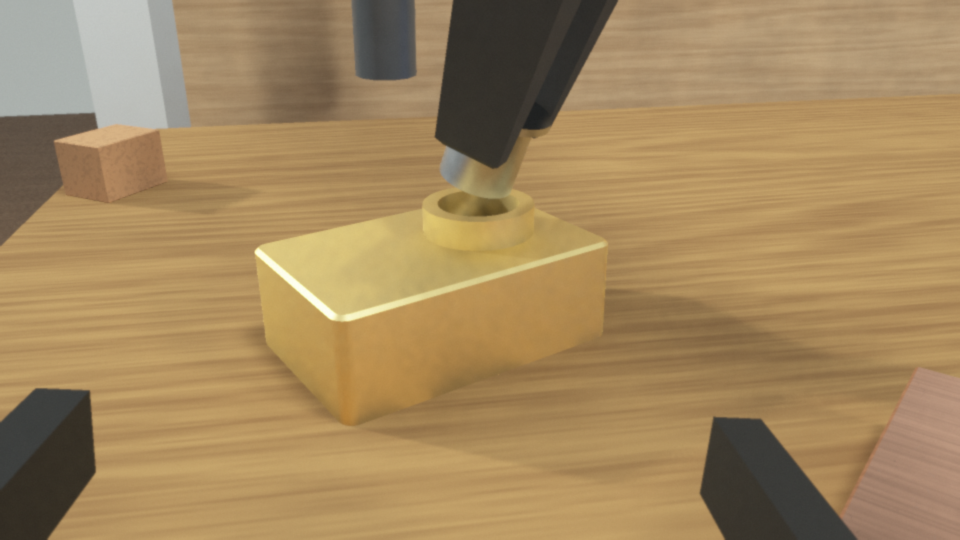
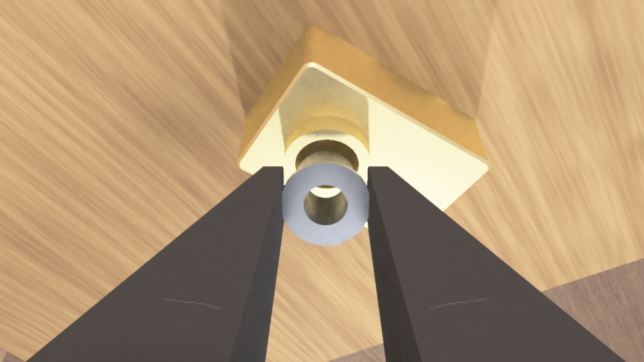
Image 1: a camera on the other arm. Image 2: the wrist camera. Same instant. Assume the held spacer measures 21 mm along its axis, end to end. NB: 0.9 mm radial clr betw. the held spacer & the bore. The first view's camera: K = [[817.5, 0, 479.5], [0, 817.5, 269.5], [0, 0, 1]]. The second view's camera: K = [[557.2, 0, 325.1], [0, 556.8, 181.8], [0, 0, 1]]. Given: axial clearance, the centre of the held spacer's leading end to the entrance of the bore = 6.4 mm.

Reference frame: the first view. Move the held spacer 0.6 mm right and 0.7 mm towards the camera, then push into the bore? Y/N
No. Swing the held spacer's tail end 18° left and 9° away from the camera, pivoting on its leading end. Then make that move, and guide it straight in.

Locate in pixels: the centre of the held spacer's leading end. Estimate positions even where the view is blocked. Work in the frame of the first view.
(475, 178)

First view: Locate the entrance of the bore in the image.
(478, 202)

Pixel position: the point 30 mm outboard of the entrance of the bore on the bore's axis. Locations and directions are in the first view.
(477, 88)

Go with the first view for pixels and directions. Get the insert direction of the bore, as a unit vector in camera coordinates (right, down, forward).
[0.01, 0.92, 0.40]

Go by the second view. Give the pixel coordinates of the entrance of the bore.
(326, 165)

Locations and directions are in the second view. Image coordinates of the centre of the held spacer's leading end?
(325, 179)

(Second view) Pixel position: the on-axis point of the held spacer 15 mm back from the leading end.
(325, 197)

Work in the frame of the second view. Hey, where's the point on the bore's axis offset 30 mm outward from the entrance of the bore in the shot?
(326, 229)

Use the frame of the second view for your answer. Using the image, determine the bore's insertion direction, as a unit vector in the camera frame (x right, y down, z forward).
[0.01, -0.66, 0.75]

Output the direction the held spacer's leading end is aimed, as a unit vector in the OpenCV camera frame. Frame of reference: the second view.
[0.00, -0.37, 0.93]

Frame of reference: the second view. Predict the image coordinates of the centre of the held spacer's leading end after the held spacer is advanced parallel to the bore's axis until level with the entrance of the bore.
(325, 166)

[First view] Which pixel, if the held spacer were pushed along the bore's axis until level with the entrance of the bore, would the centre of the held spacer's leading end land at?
(475, 201)

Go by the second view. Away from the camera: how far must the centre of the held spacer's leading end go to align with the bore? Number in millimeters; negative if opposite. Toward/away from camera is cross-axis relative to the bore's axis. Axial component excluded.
-0.9

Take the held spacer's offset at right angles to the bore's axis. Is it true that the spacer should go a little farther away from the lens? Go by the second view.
No
